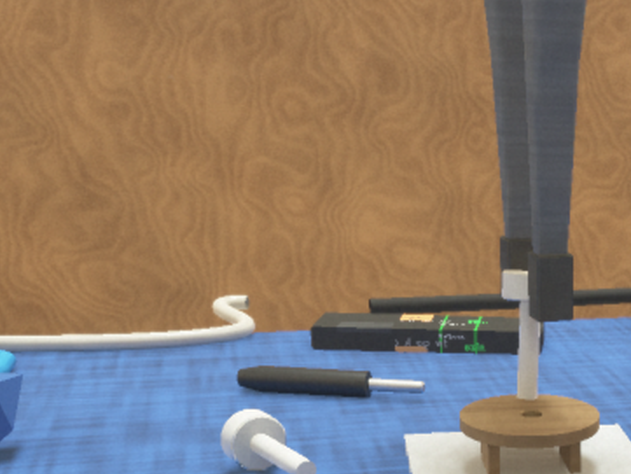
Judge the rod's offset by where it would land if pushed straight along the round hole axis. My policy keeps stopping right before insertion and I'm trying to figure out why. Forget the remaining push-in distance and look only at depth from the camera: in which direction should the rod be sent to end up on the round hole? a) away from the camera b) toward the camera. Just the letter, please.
b

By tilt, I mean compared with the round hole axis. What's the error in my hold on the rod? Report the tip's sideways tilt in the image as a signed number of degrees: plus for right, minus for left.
-3°

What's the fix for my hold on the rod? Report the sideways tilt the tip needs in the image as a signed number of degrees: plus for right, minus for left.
3°

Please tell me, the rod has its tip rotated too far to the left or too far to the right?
Too far to the left.

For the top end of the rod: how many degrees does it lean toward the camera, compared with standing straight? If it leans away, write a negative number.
-8°

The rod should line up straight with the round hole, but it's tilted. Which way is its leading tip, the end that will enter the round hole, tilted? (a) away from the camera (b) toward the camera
b

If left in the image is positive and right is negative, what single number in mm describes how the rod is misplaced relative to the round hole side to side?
+1.2 mm

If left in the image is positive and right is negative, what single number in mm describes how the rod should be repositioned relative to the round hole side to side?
-1.2 mm
